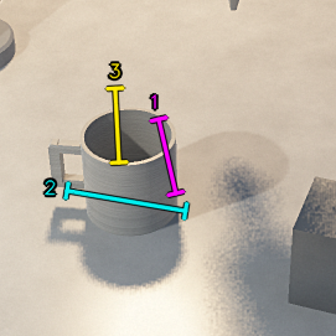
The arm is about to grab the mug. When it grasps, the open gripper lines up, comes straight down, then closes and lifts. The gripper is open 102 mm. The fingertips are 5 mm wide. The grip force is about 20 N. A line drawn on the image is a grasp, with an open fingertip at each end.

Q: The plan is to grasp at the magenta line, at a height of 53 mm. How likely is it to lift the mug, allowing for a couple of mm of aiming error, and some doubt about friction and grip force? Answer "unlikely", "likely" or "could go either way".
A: unlikely
